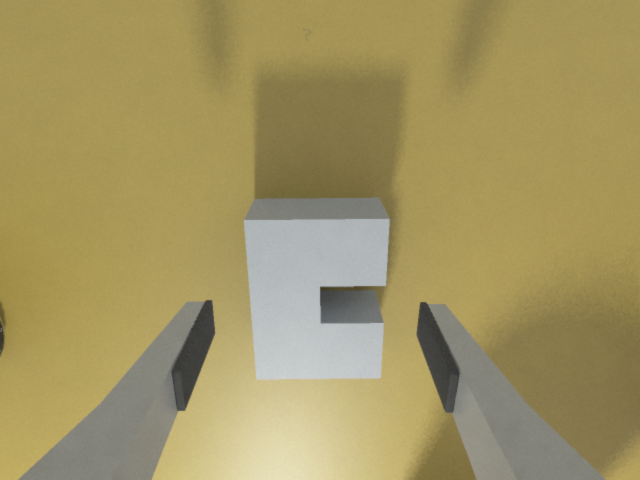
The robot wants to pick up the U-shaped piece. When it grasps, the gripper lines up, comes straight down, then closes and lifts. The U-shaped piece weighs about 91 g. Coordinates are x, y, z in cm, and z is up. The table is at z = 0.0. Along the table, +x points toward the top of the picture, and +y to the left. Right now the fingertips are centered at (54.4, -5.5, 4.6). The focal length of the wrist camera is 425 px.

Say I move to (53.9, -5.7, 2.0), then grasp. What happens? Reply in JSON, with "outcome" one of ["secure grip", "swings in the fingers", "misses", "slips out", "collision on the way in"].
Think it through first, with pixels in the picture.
Open fingertips: (233, 294) and (408, 296)
Their height above the table: 2.0 cm
Way in: clear.
The fingers overlap it by 0.8 cm from their tips.
Width at the pads: 2.7 cm
Once gripped, the pads press on it head-on.
Weight: about 91 g
Center of mass: (313, 288), 1.2 cm horizontally from the middle of where it's gripped
The pads can hold that.
Answer: {"outcome": "secure grip"}

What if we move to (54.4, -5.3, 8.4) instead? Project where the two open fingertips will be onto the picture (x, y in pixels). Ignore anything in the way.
(174, 391) and (440, 393)

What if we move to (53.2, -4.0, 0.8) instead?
(203, 295) and (365, 297)

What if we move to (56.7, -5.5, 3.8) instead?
(212, 250) and (418, 252)

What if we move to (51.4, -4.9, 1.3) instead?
(224, 334) and (384, 335)
